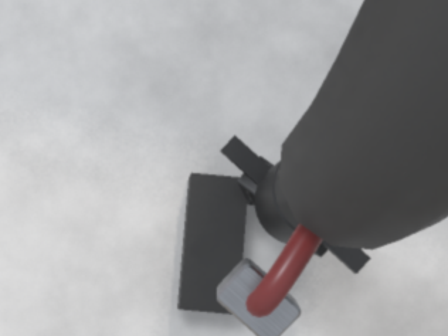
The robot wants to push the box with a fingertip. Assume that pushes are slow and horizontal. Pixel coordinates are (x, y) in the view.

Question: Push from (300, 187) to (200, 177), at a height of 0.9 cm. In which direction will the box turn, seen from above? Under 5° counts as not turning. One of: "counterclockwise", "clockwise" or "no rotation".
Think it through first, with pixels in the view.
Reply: In the view, it goes mostly left.
The center of mass is at (212, 244).
The push's line passes above the center of mass.
Pushing left, above the center of mass, turns it counterclockwise.
Answer: counterclockwise
